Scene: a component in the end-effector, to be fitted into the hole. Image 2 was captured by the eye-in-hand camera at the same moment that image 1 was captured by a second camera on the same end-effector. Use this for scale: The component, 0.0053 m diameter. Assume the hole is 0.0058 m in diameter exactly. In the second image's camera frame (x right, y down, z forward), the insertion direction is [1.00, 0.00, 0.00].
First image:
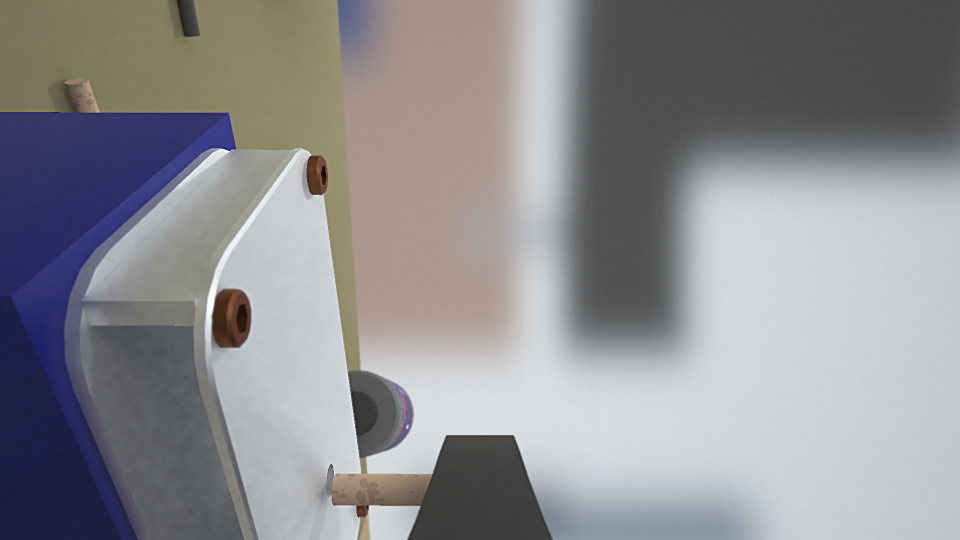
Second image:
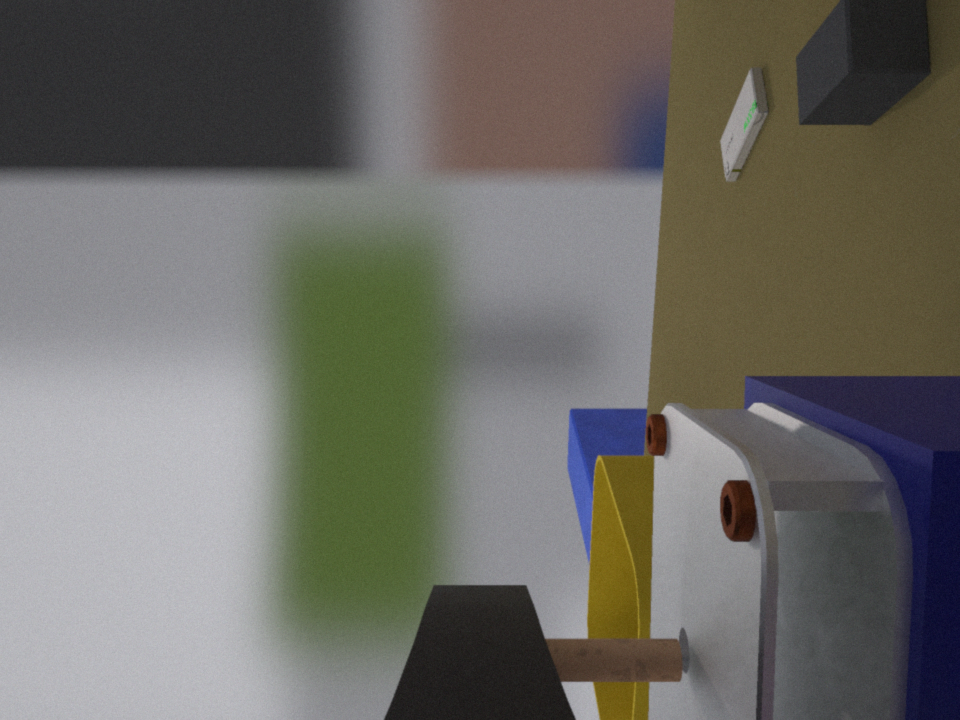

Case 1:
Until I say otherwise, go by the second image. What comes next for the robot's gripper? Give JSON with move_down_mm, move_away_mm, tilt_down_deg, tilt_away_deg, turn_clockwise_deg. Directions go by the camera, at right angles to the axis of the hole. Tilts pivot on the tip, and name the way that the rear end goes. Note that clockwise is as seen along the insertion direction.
{"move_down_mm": -1.2, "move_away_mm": 1.8, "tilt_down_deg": 0, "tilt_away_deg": 0, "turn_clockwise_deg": 0}
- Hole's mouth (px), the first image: [330, 480]
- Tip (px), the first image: [335, 489]
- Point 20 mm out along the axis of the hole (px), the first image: [442, 480]
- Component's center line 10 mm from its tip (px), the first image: [392, 489]
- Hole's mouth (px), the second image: [683, 650]
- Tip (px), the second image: [677, 660]
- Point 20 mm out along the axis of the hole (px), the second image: [530, 650]
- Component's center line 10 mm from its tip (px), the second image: [599, 660]
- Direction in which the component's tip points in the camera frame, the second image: [1.00, 0.00, 0.00]
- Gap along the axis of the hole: 1.3 mm
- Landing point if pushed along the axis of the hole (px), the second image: [687, 660]
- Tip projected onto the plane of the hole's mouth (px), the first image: [327, 489]

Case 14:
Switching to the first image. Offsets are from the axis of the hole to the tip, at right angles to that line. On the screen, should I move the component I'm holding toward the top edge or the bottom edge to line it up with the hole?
top

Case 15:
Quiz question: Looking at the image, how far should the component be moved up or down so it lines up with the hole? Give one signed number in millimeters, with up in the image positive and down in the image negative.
+1.5 mm
